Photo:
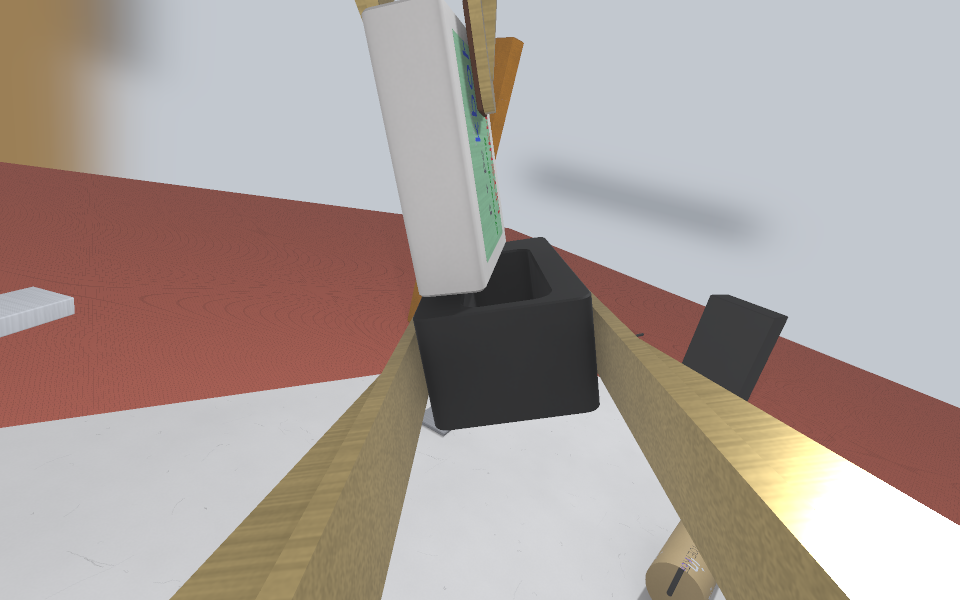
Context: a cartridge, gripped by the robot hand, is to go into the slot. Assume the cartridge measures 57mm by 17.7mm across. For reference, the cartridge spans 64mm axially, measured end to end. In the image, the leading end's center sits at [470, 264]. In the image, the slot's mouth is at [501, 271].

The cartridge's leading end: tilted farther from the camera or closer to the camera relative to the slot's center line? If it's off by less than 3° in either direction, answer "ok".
ok
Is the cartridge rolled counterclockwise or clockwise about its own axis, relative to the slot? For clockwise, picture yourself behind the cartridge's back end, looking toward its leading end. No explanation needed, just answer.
clockwise
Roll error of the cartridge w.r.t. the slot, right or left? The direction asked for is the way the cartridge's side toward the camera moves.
left
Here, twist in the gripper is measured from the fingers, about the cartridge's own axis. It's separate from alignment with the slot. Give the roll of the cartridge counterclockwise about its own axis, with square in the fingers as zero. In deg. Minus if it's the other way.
-4
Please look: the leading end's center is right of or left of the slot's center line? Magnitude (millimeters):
left, 9.3 mm
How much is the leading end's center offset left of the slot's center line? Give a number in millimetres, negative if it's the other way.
9.3
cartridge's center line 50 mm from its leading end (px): [441, 89]
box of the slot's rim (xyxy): [463, 249, 547, 305]
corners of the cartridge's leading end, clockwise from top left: [461, 246], [505, 241], [482, 291], [420, 297]
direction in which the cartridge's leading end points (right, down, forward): [0.15, 0.93, 0.32]
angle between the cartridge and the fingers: 2°
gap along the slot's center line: 3.8 mm
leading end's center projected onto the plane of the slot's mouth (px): [472, 276]
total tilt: 2°
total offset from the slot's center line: 9.3 mm
